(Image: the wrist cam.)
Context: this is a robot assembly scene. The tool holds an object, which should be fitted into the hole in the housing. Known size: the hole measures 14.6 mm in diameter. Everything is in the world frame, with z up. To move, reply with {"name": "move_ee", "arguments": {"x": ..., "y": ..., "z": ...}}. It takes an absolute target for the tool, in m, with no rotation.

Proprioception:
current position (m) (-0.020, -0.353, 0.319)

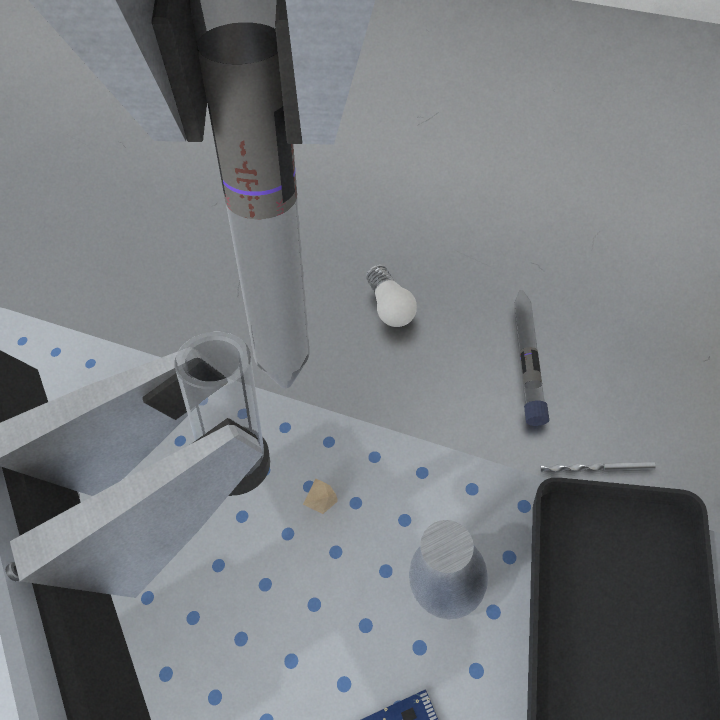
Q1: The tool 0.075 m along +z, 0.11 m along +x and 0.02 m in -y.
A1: {"name": "move_ee", "arguments": {"x": 0.090, "y": -0.373, "z": 0.394}}
